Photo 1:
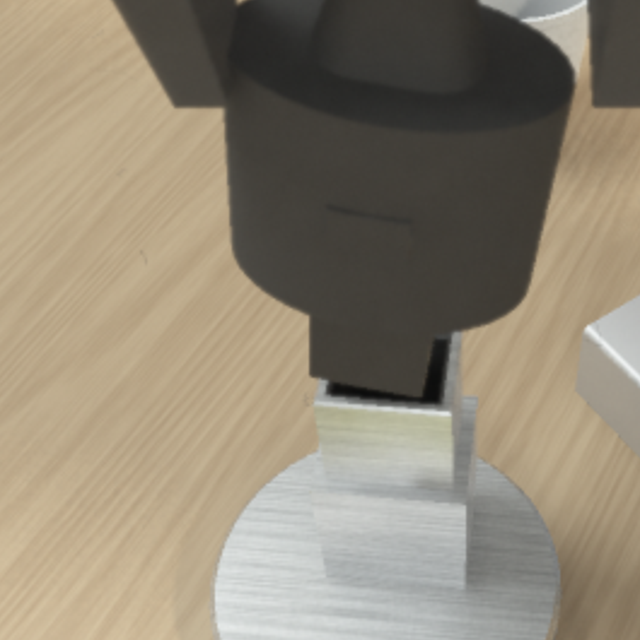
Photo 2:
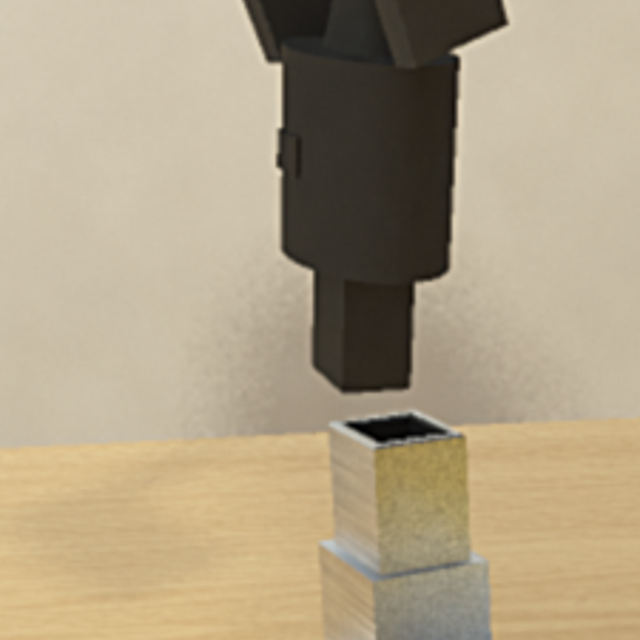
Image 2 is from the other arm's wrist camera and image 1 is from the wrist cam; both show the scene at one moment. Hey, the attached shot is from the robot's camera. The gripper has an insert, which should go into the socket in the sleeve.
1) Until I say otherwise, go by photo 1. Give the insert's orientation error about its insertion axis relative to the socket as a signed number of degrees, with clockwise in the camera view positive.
3°

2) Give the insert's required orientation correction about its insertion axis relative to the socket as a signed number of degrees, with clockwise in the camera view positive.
-3°

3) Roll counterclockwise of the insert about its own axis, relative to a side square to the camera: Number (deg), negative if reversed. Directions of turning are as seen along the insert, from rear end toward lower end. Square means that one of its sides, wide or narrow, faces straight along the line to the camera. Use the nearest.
-7

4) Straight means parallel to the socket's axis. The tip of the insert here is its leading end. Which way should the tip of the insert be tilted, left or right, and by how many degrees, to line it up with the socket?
Right, 6 degrees

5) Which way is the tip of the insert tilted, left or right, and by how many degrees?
Left, 6 degrees

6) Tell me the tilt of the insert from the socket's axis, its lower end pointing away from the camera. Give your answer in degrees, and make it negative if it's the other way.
-1

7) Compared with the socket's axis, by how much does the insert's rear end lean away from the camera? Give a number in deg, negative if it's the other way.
+1

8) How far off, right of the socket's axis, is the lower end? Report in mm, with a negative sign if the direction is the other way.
-2

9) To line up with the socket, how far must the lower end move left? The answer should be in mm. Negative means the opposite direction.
-2

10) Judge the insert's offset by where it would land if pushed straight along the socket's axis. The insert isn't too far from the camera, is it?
No, it isn't.

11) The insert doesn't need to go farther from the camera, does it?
Yes, it does.

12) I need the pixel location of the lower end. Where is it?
x=373, y=356

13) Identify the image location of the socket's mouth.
x=389, y=363

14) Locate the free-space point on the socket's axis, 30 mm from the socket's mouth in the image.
x=376, y=200

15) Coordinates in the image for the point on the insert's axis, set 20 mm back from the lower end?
x=382, y=242

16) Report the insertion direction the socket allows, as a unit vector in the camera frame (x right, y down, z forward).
[0.00, 0.63, 0.78]

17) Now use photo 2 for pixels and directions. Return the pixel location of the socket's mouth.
x=395, y=427

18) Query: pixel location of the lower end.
x=360, y=379

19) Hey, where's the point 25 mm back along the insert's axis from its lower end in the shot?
x=365, y=203

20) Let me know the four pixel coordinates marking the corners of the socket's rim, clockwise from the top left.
x=344, y=423, x=409, y=414, x=448, y=432, x=380, y=442

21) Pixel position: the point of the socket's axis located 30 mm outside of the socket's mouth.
x=385, y=217

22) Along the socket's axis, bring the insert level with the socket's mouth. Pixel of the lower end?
x=363, y=430

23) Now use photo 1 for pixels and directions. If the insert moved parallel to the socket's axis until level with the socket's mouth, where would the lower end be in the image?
x=376, y=392

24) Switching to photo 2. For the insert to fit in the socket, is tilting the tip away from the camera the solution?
No
